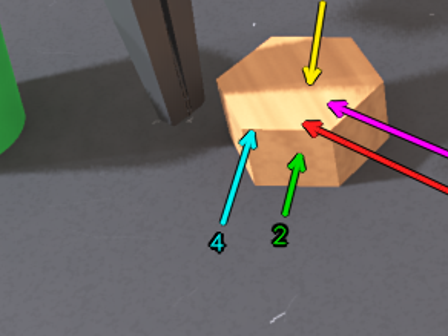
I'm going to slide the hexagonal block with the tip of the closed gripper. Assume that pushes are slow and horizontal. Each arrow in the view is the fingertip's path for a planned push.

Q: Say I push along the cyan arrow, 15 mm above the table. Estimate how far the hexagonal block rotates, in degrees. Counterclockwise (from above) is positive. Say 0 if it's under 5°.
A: -19
